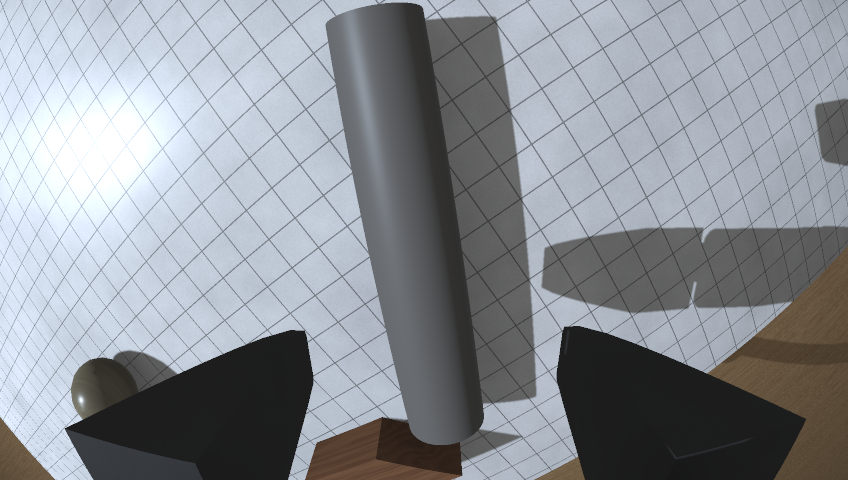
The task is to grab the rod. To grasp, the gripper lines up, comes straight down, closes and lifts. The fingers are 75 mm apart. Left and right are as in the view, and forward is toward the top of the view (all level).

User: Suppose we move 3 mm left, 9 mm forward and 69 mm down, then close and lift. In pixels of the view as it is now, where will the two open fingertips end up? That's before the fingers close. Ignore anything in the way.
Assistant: (341, 253) and (512, 251)

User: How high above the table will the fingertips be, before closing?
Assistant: 13 mm

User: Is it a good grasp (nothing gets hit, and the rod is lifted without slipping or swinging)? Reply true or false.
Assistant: true

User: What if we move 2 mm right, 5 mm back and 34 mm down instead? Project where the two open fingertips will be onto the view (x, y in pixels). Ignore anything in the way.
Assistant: (339, 318) and (539, 315)

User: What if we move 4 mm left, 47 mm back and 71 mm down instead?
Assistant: (348, 358) and (499, 356)

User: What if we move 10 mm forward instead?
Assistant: (306, 328) and (564, 324)

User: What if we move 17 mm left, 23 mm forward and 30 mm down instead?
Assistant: (279, 249) and (495, 246)

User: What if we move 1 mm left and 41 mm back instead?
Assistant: (324, 451) and (538, 449)

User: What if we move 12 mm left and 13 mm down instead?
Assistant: (285, 332) and (513, 332)

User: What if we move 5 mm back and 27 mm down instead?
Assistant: (329, 329) and (538, 326)
